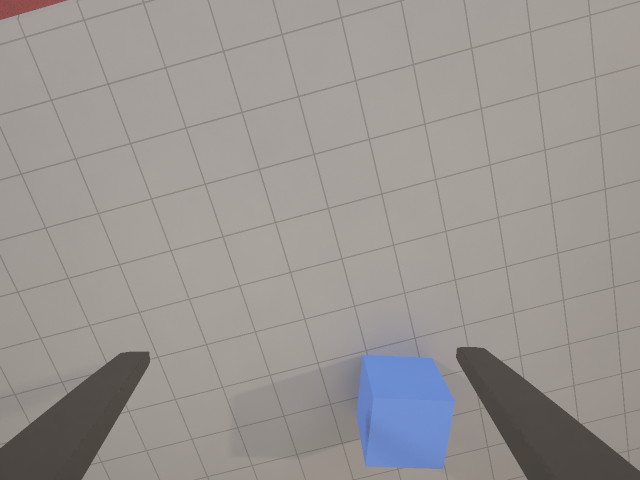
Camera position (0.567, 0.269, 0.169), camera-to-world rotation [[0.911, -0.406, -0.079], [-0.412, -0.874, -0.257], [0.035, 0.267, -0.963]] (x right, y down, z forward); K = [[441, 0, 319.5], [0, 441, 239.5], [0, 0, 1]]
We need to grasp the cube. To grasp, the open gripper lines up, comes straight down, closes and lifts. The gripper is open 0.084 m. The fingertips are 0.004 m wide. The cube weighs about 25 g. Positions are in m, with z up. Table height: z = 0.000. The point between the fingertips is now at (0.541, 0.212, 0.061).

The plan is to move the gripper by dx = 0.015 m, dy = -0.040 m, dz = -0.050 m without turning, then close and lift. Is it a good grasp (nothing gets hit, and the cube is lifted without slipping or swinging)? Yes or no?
No
